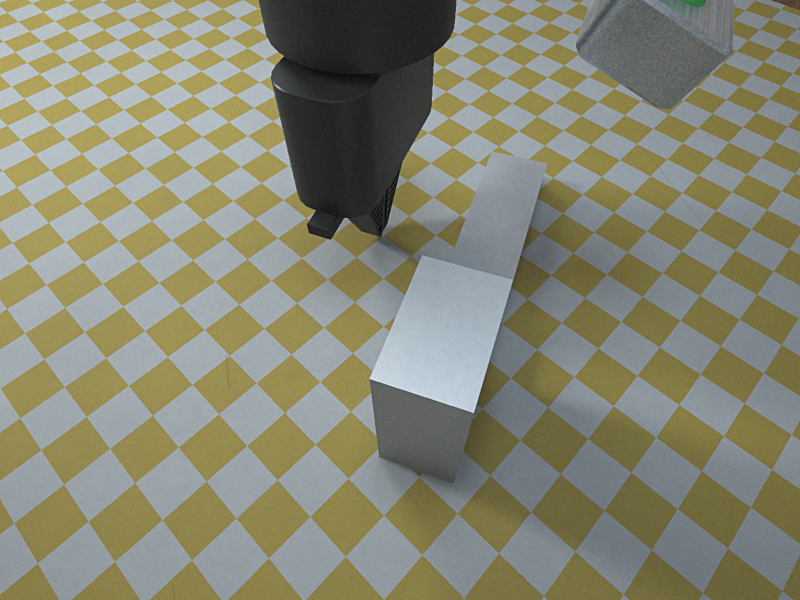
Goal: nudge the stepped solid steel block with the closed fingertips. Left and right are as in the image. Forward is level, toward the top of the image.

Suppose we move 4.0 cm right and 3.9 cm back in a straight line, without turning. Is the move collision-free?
No
